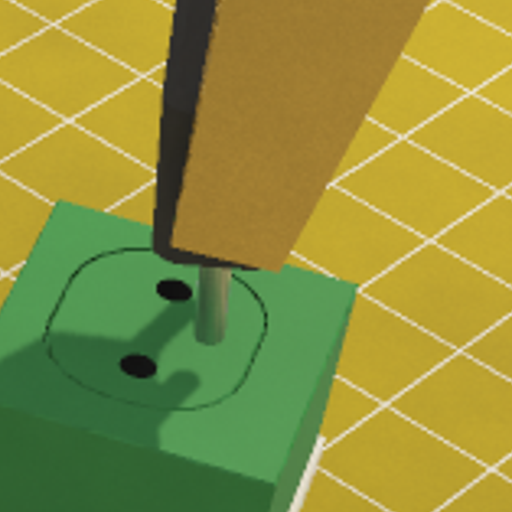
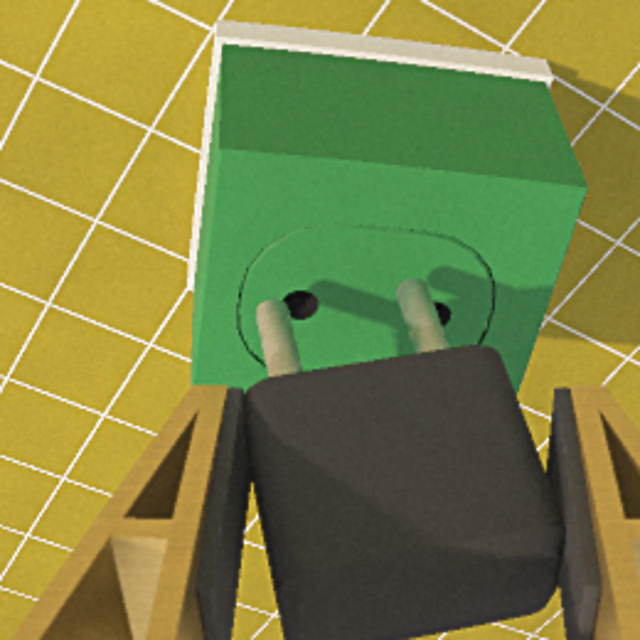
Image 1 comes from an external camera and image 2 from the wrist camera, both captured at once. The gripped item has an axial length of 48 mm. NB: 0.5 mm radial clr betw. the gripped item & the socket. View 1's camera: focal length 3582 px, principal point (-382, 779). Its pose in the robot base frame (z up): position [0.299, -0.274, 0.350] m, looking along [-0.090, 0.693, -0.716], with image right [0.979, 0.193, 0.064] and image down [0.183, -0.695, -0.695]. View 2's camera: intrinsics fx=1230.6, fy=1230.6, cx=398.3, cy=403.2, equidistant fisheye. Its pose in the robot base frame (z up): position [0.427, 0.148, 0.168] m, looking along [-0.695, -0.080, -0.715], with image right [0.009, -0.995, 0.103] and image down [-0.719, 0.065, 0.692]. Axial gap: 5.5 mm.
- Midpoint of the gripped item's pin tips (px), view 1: (215, 289)
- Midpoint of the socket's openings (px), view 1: (156, 327)
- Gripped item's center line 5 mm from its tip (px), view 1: (217, 263)
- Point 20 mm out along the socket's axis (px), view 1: (181, 213)
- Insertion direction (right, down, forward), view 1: [-0.06, 0.70, 0.72]
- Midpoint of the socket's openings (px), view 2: (366, 310)
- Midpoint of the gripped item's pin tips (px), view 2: (341, 297)
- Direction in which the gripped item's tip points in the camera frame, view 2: [-0.23, -0.75, 0.62]
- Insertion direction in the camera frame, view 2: [-0.10, -0.69, 0.71]
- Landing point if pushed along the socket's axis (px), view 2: (338, 272)
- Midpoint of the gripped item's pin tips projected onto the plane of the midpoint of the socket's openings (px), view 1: (208, 320)
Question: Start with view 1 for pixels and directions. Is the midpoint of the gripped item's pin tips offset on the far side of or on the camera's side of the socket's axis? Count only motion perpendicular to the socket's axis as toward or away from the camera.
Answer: Far side
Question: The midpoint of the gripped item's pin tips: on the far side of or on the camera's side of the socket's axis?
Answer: Far side
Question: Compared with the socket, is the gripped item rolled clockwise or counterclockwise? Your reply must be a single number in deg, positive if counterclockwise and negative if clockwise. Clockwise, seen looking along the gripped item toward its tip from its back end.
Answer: 11
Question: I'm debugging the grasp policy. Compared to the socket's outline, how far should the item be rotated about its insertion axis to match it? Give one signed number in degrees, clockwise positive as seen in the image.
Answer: 11°
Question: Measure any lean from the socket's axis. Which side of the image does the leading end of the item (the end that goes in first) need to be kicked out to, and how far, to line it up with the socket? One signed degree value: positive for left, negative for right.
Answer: 6°
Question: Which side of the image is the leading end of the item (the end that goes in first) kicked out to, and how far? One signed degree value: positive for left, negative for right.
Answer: -6°
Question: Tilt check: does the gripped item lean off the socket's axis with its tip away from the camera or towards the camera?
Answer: Away
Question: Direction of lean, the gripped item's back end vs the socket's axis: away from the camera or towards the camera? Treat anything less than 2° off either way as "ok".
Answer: Towards
